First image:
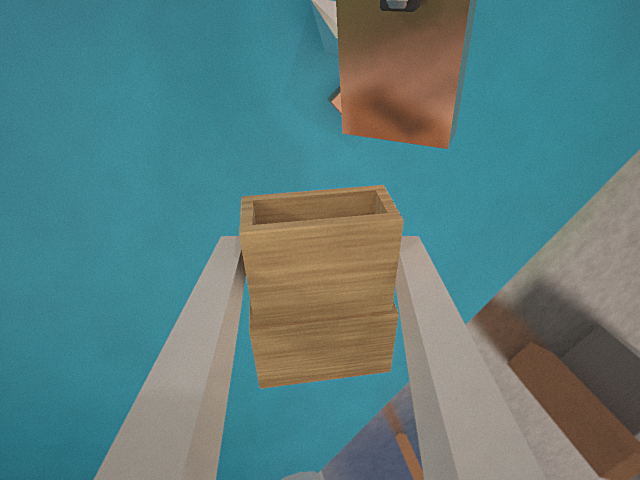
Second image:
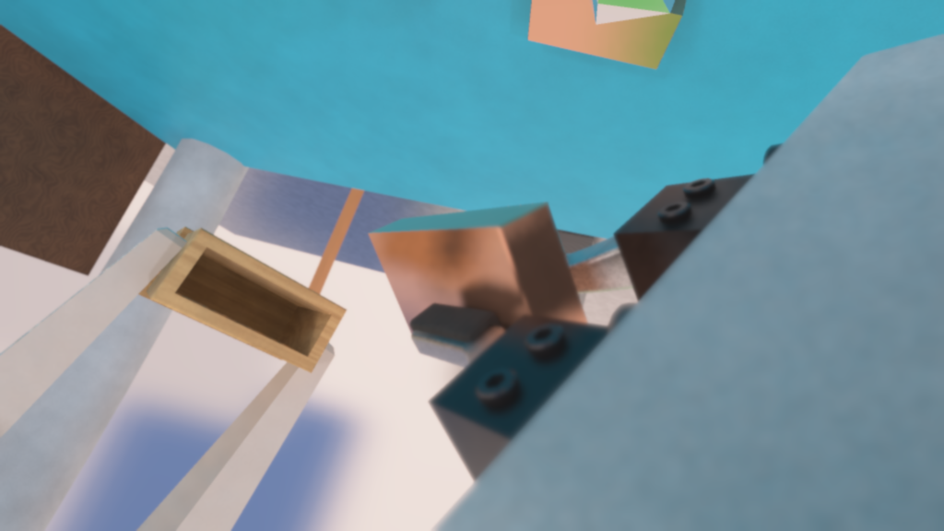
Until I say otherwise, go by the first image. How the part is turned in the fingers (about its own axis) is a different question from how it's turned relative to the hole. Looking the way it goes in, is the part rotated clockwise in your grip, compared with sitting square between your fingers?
Yes

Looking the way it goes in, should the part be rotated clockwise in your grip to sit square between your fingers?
No

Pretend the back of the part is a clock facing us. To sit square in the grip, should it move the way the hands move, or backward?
It should move backward, 7°.

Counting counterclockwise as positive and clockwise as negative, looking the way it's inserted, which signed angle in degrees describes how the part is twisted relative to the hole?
-34°

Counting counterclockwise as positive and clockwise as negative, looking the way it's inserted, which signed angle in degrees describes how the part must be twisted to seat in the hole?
34°

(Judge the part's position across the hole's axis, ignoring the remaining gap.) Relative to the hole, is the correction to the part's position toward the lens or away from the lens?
Toward the lens

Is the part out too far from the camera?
Yes

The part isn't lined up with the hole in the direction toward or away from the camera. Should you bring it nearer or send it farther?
Nearer

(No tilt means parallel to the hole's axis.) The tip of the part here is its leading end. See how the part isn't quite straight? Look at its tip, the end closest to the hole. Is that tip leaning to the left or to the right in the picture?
Right

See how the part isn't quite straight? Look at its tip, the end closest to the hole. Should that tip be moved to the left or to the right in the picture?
Left

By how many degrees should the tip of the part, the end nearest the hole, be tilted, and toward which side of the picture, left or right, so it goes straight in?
3° to the left

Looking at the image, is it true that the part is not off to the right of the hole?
No

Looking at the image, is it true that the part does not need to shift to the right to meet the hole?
Yes

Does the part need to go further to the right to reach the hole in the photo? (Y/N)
N

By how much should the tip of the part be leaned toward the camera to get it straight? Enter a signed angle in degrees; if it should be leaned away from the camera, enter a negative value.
6°

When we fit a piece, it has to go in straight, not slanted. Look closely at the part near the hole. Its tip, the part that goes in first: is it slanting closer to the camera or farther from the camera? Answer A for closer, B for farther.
B
